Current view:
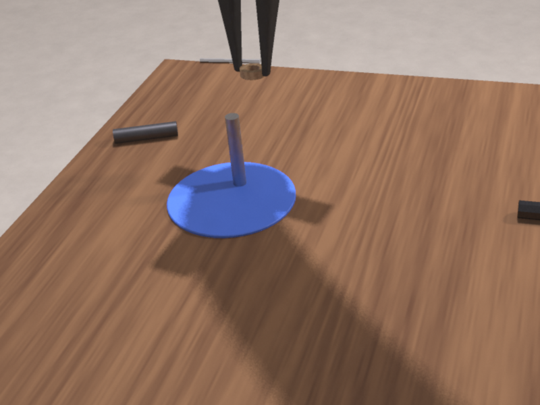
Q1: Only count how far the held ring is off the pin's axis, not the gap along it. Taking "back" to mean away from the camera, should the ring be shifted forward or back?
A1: forward
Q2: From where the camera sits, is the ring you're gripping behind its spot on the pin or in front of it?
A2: Behind
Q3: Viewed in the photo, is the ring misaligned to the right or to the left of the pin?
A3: Right
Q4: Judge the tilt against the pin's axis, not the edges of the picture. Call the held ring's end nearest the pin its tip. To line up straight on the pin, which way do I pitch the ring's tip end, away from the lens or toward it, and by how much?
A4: Away from the lens, 5°
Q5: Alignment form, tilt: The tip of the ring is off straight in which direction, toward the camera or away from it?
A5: The tip is off straight by 5° toward the camera.
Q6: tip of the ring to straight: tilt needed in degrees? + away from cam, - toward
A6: +5°
